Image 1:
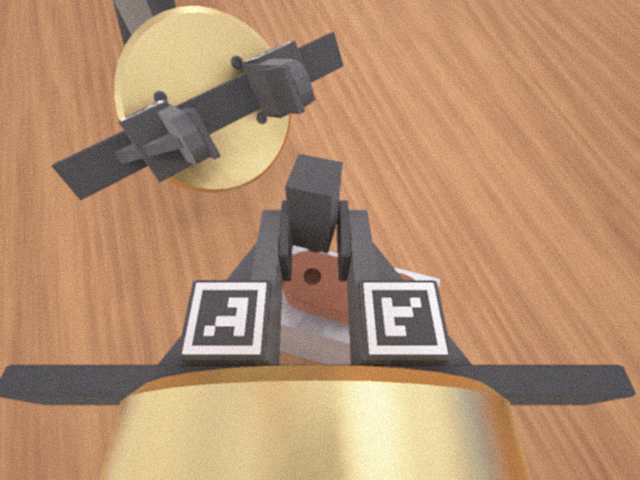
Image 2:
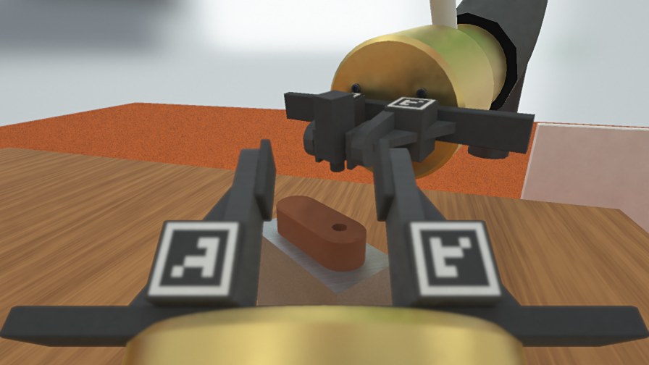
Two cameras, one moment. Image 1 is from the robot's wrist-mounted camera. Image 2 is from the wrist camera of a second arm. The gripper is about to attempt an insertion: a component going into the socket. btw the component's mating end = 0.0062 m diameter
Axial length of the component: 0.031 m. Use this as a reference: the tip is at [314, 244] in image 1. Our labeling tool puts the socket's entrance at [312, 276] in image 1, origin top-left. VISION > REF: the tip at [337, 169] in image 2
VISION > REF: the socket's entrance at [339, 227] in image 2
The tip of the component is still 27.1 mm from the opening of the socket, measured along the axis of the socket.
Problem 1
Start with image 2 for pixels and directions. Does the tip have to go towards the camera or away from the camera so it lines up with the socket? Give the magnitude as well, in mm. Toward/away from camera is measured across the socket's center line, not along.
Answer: Away, 0.4 mm
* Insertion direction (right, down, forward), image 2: [0.00, 0.93, 0.36]
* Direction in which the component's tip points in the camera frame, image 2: [0.07, 0.89, 0.46]
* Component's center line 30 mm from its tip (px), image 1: [314, 175]
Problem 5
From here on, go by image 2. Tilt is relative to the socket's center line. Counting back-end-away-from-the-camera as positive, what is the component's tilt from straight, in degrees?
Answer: -6 degrees
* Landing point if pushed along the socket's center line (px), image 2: [336, 227]
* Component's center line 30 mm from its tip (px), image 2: [333, 96]
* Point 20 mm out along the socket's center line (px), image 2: [340, 185]
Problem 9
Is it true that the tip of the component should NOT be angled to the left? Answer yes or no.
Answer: no
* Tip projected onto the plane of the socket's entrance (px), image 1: [314, 273]
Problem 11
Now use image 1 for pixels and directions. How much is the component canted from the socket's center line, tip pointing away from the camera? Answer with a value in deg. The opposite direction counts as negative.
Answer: -7
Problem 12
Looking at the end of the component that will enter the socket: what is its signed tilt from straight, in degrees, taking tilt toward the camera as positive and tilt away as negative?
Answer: 7°
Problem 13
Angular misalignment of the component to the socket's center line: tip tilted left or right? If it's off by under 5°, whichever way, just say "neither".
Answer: neither
